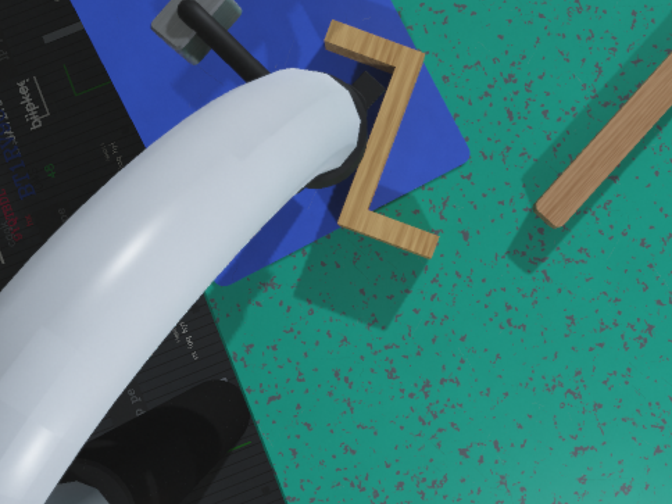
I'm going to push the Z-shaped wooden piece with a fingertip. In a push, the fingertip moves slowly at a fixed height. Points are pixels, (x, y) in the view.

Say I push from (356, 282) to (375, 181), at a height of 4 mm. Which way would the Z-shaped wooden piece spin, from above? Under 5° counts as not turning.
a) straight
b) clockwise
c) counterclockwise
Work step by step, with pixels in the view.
In the view, it goes mostly up.
The center of mass is at (381, 140).
The push's line passes through the center of mass.
Pushing up, through the center of mass, slides it with almost no turn.
Answer: a
